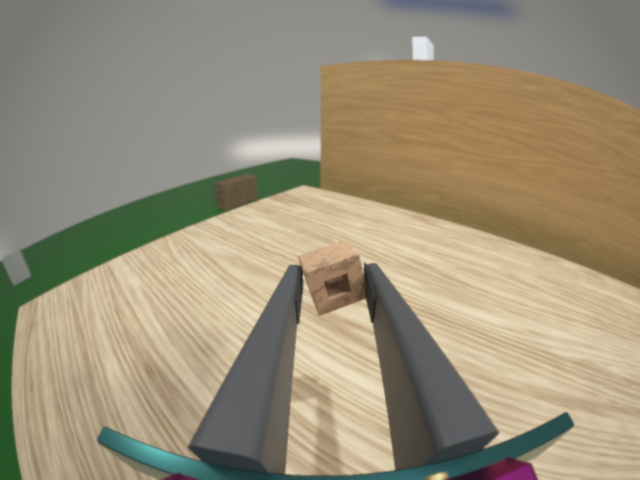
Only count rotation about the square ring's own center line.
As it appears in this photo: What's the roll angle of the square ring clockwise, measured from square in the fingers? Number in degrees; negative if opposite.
-13.3

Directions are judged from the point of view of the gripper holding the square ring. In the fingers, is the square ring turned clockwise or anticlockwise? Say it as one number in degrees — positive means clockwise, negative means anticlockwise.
-13.3

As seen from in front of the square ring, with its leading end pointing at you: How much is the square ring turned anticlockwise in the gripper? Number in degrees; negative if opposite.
-13.3

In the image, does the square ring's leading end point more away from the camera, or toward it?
away
